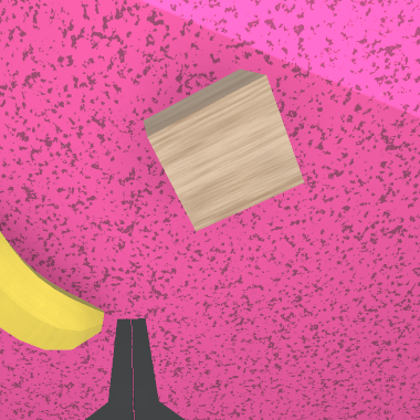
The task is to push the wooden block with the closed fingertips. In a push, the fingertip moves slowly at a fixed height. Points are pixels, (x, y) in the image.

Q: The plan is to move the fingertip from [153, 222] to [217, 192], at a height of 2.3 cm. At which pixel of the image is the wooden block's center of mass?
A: [218, 149]

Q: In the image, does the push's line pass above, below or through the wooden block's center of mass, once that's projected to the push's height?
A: Below it

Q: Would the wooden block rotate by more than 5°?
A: Yes
